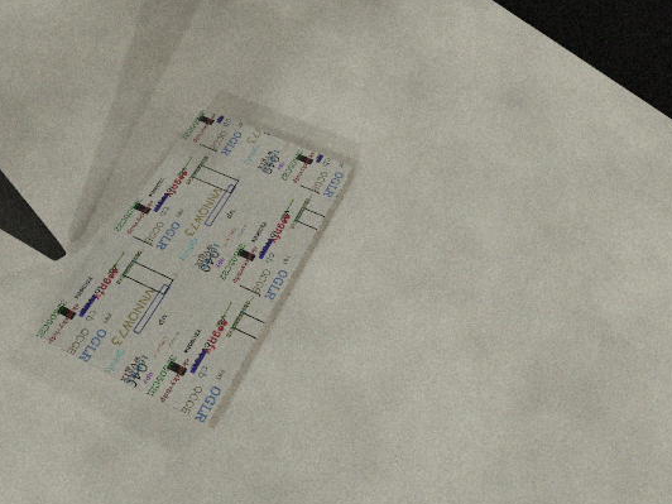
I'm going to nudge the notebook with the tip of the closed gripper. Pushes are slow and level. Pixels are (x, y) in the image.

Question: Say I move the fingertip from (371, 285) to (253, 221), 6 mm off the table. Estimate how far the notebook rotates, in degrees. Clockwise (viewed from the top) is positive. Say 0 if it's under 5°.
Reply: -18
